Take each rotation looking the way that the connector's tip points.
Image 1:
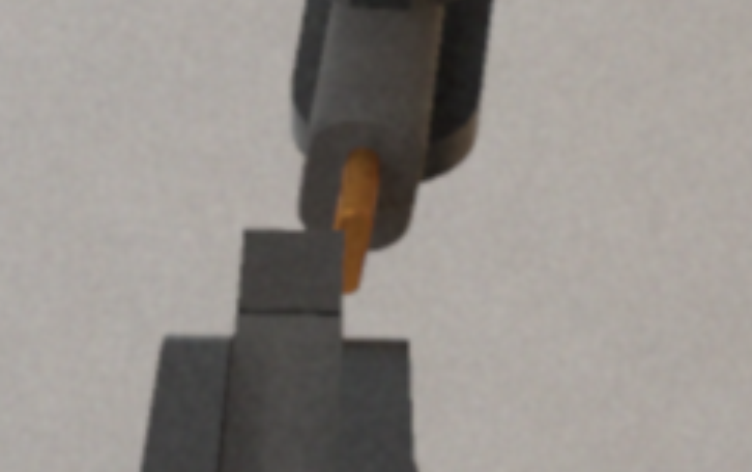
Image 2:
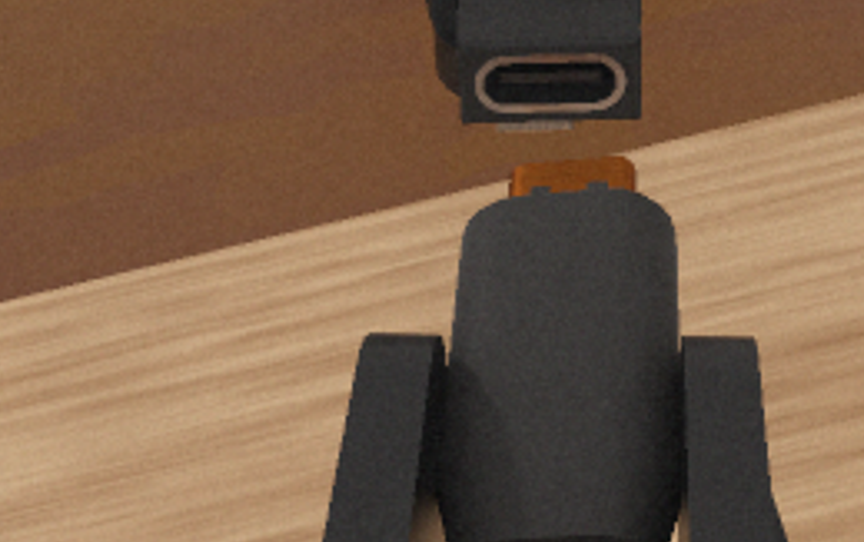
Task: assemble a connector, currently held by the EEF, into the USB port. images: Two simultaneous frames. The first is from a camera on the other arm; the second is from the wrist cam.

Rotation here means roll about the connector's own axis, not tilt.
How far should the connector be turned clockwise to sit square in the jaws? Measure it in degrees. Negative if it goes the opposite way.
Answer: 6.9

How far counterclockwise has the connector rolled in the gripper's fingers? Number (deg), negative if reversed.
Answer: 6.9
